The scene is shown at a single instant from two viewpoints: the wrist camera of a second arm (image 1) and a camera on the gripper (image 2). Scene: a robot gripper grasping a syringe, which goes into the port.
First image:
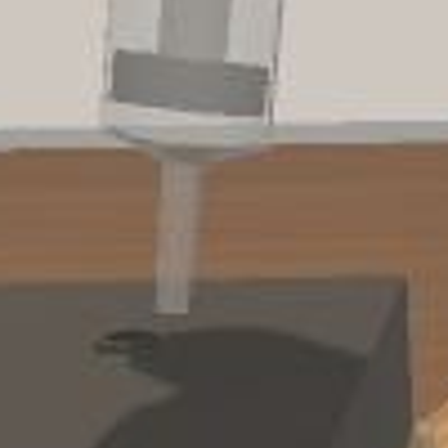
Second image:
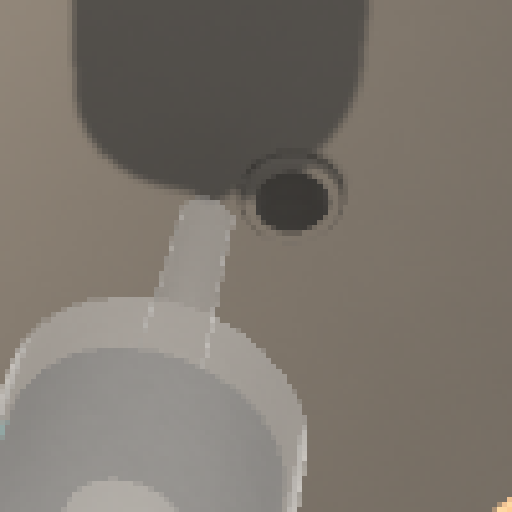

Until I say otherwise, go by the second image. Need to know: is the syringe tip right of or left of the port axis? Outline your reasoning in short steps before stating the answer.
Tip at (206, 218), port at (292, 202)
Gap along the axis ≈ 1.9 mm
Pushed straight in, it lands at (206, 202)
Its miss has a component of 85.8 px left
Scale that way ≈ 12.58 px/mm
Offset = 85.8 / 12.58 = 6.8 mm
Final answer: left
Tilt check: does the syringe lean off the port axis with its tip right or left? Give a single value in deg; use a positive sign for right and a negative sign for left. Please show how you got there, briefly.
Tip at (206, 218)
20 mm back along its center line: (159, 402)
If it were straight, that would be at (216, 408)
The difference has a component of 56.8 px left
At about 14.29 px/mm, that's 56.8 / 14.29 = 4.0 mm
Its rear end leans asin(4.0 / 20) = 12° that way, so its tip points right
Final answer: 12
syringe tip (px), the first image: (171, 311)
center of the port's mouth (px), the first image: (126, 336)
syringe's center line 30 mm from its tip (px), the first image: (190, 71)
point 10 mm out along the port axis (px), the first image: (117, 258)
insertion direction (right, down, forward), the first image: [0.05, 0.93, 0.37]
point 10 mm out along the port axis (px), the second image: (301, 290)
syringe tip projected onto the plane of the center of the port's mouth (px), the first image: (172, 325)
